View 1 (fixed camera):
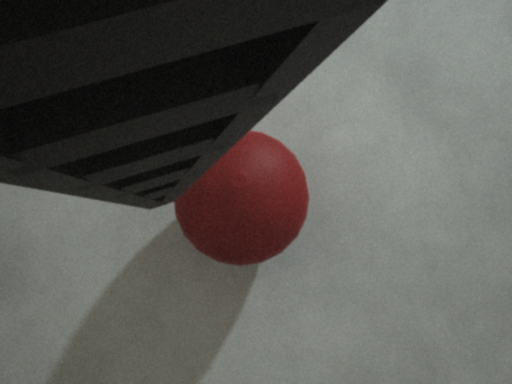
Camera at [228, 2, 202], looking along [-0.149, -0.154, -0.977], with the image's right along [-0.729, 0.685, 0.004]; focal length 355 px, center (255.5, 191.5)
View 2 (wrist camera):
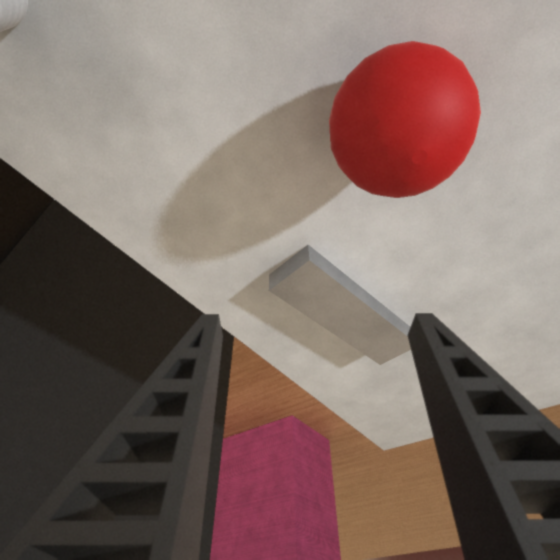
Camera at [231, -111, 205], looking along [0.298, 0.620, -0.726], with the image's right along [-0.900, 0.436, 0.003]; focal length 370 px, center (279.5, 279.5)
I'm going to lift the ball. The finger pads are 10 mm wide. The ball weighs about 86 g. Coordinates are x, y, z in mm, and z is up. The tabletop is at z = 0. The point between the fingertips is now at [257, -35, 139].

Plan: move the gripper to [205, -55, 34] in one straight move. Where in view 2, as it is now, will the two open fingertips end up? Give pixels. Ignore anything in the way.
[332, 62] and [461, 61]

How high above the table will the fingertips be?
34 mm

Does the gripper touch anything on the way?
Yes

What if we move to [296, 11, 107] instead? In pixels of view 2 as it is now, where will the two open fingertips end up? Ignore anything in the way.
[207, 354] and [326, 353]

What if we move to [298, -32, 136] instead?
[116, 361] and [282, 360]

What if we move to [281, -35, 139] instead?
[150, 348] and [328, 347]

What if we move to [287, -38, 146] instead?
[121, 369] and [308, 368]
